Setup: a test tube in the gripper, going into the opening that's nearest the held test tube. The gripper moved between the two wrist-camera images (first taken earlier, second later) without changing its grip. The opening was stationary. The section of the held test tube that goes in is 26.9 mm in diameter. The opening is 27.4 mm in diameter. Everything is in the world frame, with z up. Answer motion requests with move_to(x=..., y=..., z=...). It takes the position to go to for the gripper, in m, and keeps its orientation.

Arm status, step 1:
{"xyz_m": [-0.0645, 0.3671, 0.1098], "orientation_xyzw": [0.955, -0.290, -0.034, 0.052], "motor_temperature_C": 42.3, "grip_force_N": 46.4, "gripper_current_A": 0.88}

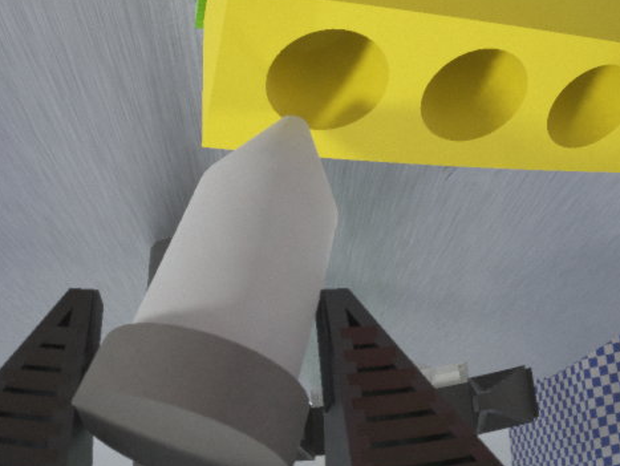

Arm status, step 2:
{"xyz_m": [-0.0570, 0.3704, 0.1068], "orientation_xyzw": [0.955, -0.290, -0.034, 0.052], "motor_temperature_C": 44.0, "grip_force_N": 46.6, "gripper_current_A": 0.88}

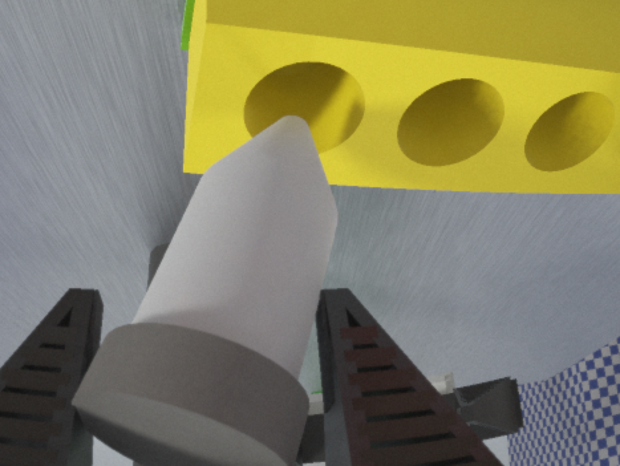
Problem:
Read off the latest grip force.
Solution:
46.6 N
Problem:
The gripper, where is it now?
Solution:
[-0.0570, 0.3704, 0.1068]
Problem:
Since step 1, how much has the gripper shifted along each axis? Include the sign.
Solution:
[0.0075, 0.0033, -0.0030]
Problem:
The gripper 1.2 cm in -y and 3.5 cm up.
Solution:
move_to(x=-0.0570, y=0.3584, z=0.1418)
